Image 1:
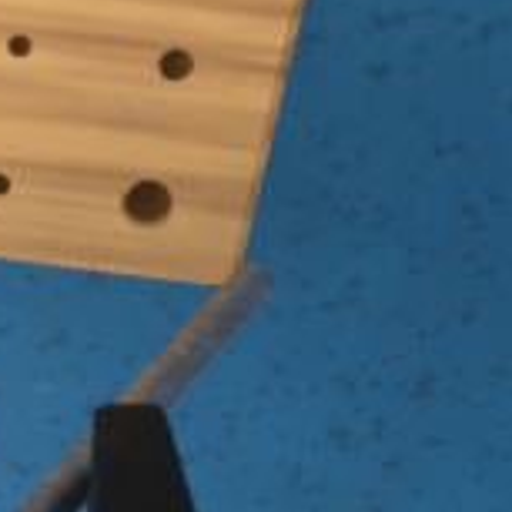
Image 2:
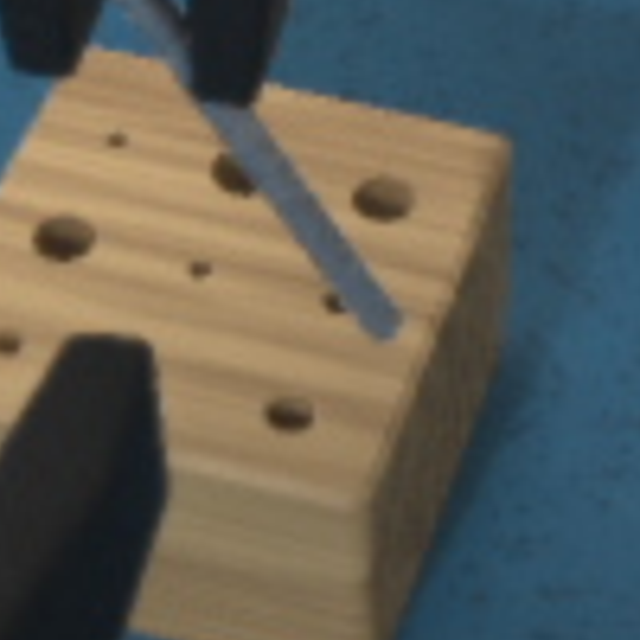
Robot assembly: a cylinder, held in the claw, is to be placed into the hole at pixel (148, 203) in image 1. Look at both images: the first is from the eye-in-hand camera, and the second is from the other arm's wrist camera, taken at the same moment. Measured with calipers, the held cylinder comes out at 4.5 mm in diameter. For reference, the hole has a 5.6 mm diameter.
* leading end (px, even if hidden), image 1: (256, 278)
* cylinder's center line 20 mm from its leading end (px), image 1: (177, 366)
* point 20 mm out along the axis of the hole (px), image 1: (151, 289)
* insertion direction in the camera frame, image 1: [0.13, -0.57, 0.81]
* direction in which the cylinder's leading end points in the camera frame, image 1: [0.56, -0.51, 0.65]
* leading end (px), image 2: (386, 330)
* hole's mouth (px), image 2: (290, 411)
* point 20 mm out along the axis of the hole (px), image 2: (283, 296)
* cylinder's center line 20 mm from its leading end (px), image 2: (298, 210)
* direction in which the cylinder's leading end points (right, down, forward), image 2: [0.45, 0.61, 0.66]
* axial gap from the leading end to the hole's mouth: 16.9 mm
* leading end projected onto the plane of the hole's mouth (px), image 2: (388, 425)
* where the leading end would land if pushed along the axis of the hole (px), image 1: (246, 206)
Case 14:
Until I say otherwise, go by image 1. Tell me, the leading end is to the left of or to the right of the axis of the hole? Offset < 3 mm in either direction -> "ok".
right
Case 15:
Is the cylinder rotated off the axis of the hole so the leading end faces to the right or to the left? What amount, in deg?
27 deg right
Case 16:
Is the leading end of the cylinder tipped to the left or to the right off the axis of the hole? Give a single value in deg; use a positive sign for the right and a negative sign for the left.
27
